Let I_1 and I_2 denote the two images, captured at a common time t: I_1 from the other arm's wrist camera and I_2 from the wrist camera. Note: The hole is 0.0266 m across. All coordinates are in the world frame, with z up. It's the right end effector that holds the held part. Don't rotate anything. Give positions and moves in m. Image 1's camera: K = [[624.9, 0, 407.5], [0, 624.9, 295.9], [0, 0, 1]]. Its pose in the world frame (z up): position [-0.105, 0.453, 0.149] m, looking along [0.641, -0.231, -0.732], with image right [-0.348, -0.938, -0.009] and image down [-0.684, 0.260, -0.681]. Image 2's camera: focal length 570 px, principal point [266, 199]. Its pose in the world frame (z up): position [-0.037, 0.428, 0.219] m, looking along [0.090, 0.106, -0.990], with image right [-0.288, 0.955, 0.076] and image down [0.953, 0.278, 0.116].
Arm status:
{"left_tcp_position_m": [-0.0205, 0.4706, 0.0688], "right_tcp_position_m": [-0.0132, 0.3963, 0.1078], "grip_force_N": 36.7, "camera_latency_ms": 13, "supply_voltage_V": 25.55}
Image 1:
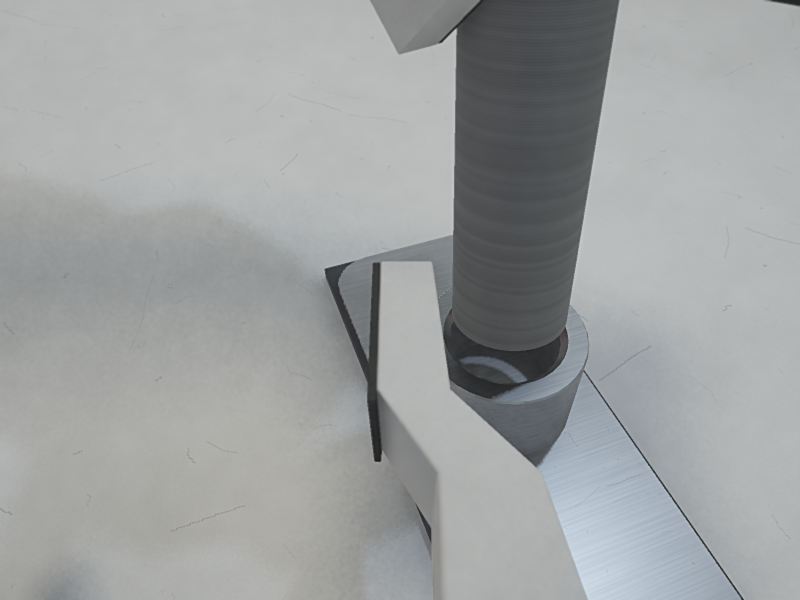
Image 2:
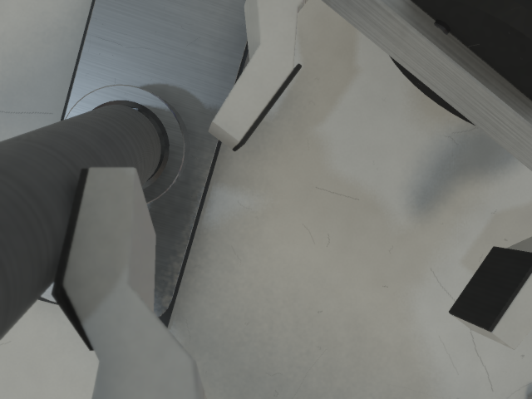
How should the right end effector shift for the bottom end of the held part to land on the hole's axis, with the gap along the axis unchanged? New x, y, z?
[-0.0132, 0.3963, 0.1078]
